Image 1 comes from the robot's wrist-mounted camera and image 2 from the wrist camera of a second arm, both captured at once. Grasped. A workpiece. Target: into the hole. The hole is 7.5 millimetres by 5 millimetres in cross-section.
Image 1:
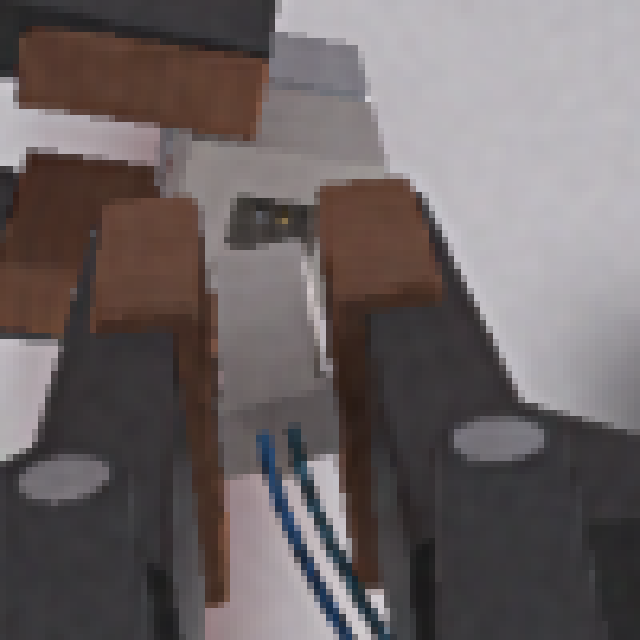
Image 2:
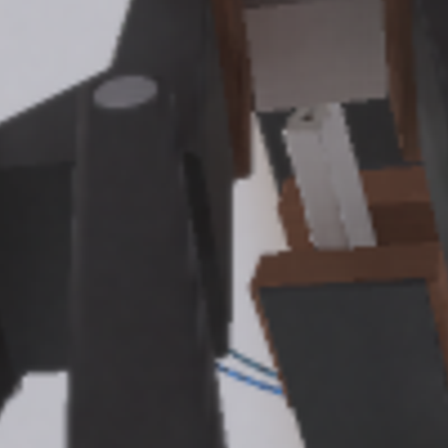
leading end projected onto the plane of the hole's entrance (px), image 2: (306, 69)
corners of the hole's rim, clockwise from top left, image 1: (234, 194), (325, 207), (312, 259), (223, 247)
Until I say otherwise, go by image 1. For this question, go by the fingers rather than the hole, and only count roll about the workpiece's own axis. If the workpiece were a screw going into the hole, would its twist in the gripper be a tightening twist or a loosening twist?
It would be a loosening twist of 9 degrees.
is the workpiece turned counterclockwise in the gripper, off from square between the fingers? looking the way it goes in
yes
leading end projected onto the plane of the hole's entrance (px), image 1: (259, 237)
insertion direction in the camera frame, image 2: [-0.08, -0.85, -0.52]
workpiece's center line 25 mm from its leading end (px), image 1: (276, 412)
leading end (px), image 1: (263, 271)
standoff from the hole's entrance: 5.6 mm
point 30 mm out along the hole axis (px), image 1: (303, 440)
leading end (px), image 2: (310, 112)
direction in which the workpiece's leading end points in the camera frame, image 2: [-0.22, -0.85, -0.47]
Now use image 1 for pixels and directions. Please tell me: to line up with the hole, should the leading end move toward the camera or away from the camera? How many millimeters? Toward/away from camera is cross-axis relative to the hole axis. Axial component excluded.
toward, 0.7 mm
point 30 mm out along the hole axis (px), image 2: (336, 273)
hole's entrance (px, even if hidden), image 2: (315, 63)
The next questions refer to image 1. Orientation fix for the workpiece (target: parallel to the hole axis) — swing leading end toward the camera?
yes
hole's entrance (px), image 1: (274, 227)
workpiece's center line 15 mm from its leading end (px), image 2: (339, 220)
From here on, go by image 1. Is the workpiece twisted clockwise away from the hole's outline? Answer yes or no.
No
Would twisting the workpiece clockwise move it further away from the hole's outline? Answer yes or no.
No
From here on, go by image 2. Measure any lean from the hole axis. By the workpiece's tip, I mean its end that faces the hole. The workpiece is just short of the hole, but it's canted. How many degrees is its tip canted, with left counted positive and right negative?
+8°
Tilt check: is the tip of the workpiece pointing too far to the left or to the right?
left
